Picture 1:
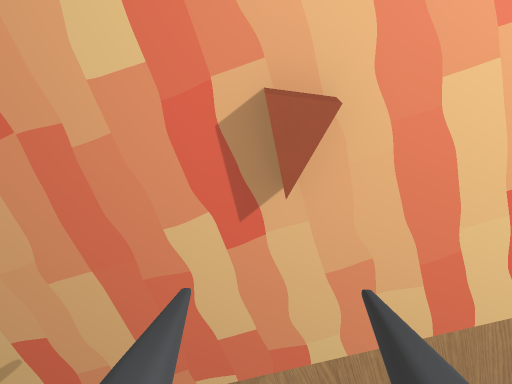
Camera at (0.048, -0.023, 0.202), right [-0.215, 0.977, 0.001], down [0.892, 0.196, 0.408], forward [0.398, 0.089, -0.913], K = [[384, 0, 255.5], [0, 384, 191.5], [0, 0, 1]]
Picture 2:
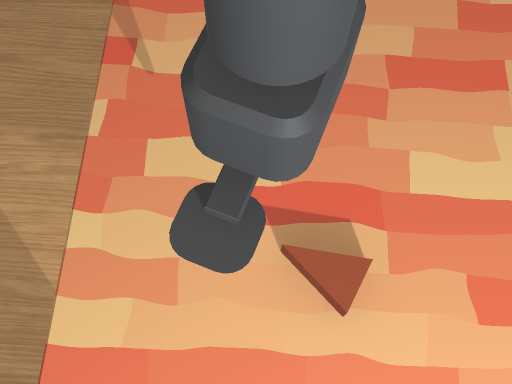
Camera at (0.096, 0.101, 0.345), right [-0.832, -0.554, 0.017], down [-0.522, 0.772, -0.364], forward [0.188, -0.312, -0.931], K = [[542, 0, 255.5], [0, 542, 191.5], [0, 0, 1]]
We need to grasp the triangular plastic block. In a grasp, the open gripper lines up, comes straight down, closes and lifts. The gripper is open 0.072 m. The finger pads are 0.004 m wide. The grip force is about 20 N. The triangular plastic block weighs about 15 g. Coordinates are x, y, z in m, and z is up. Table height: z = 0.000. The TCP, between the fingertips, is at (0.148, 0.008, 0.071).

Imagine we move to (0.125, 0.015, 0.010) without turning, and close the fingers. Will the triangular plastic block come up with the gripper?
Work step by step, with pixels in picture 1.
Open fingertips: (227, 188) and (358, 189)
Their height above the table: 0.010 m
Way in: clear.
The fingers overlap it by 0.007 m from their tips.
Width at the pads: 0.003 m
Once gripped, the pads press on it about 20° from head-on.
Weight: about 15 g
Center of mass: (295, 130), 0.032 m horizontally from the middle of where it's gripped
The pads can hold that.
Answer: Yes.

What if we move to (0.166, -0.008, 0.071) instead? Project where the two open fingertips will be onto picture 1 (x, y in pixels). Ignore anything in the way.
(149, 318) and (313, 319)

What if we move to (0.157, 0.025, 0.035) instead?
(232, 266) and (369, 267)

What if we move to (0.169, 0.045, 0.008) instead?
(262, 261) and (381, 262)

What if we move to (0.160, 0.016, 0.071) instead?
(204, 316) and (369, 317)

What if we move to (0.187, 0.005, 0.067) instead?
(175, 350) and (327, 351)

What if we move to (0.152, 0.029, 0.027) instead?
(241, 251) and (375, 252)

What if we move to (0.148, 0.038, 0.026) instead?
(259, 246) and (393, 247)
